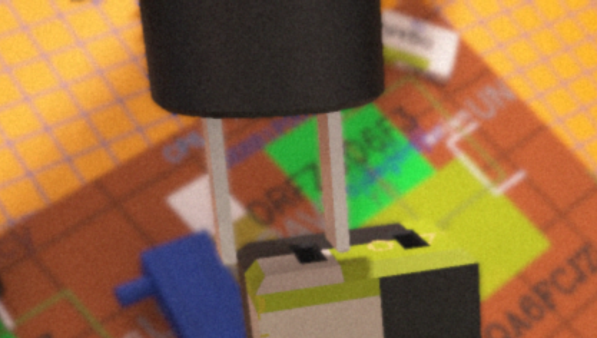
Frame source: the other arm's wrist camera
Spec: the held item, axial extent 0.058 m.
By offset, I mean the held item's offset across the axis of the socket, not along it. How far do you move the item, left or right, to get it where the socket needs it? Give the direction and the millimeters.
8.9 mm right

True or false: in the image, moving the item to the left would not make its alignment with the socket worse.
False

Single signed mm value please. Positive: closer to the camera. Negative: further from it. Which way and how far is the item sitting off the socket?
6.7

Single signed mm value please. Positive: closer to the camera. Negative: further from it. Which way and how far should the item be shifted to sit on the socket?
-6.7

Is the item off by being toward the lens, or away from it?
Toward the lens, 6.7 mm.
